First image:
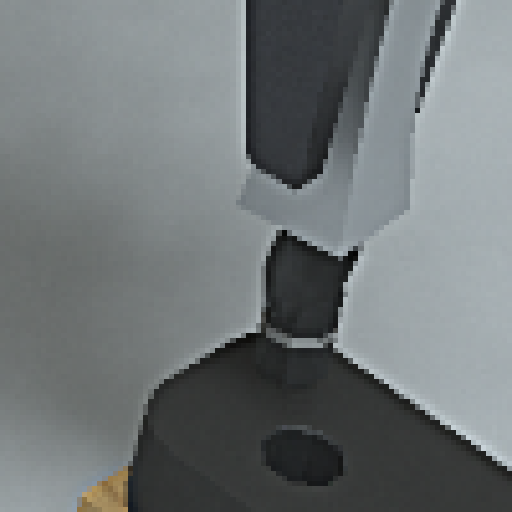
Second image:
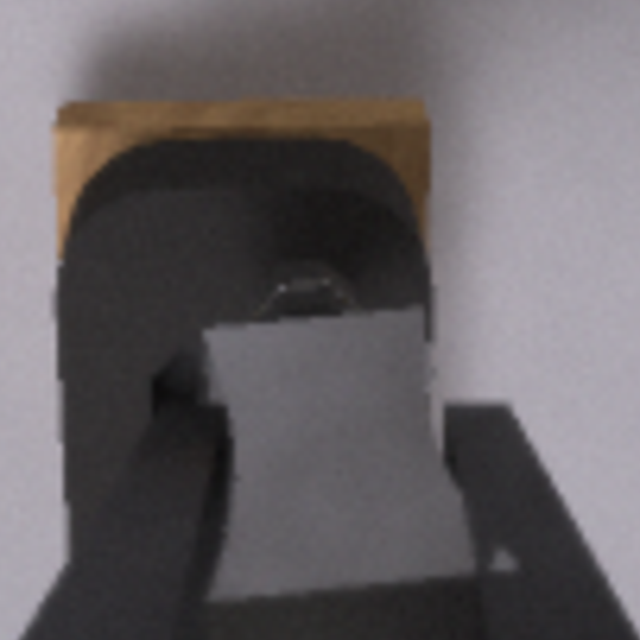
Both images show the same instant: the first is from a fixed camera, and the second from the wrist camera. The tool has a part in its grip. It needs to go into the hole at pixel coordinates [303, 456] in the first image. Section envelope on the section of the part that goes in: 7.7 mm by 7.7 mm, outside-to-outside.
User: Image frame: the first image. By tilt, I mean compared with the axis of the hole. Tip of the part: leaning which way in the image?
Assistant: Right

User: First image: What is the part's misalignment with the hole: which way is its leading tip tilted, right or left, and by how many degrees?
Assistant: Right, 4 degrees

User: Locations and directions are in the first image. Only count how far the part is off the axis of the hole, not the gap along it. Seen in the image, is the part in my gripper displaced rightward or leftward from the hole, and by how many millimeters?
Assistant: Leftward, 4.2 mm

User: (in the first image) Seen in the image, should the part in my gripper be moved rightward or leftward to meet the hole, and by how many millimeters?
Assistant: Rightward, 4.2 mm

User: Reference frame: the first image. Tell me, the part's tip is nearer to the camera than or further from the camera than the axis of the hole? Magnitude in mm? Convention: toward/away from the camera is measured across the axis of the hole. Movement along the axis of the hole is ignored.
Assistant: 10.6 mm further

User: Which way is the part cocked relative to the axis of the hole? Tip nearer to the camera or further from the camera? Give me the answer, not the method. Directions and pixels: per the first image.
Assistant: nearer

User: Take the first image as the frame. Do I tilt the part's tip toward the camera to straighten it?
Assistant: No.
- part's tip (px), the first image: (289, 368)
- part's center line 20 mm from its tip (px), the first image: (321, 216)
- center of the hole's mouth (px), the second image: (208, 400)
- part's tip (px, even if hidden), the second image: (303, 308)
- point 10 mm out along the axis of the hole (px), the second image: (206, 461)
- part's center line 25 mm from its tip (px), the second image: (325, 438)
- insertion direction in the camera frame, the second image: [-0.06, -0.31, 0.95]
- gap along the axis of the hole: 2.7 mm
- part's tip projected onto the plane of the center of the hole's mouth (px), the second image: (302, 294)
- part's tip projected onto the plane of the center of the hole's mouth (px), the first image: (284, 386)

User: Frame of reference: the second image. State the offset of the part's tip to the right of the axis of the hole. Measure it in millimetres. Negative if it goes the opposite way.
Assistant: 7.5

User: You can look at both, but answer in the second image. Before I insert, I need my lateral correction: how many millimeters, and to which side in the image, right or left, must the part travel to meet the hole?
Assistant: 7.5 mm, left

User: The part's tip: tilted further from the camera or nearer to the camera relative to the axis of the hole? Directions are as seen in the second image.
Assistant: further
